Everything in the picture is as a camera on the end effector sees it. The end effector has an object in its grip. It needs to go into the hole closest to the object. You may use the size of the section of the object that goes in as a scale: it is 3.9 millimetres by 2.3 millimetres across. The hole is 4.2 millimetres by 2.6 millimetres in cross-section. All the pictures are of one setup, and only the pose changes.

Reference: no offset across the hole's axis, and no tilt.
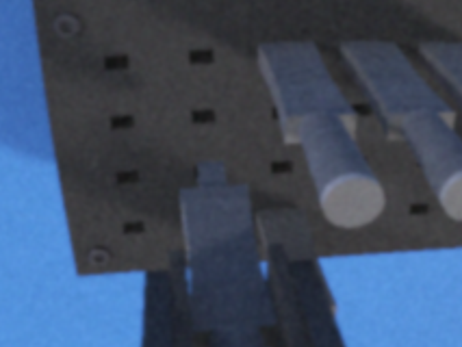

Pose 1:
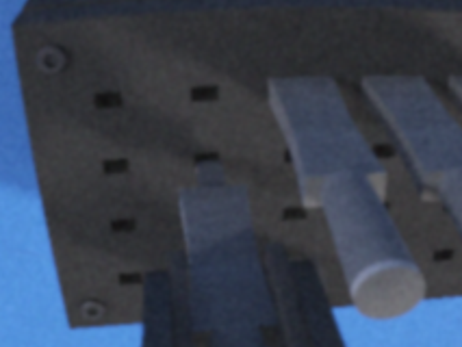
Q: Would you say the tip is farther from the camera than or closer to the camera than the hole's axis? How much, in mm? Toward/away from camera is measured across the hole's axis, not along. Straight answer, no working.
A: 0.0 mm
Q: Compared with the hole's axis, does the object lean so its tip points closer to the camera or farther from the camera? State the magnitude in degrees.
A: 0 degrees
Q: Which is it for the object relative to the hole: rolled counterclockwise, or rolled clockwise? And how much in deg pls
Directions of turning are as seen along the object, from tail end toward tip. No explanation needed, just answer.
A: 0 degrees

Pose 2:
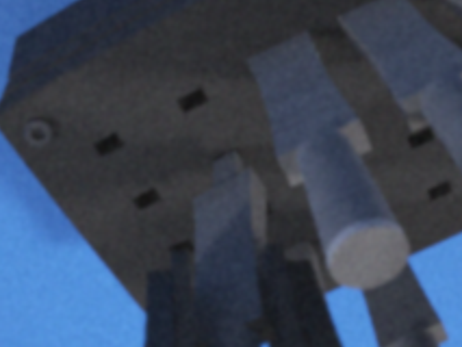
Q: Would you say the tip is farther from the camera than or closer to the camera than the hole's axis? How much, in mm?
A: farther, 0.1 mm
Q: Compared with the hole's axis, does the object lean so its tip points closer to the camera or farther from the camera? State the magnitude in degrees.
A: closer, 2 degrees
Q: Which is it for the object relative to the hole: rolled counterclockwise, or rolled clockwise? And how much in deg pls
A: counterclockwise, 6 degrees
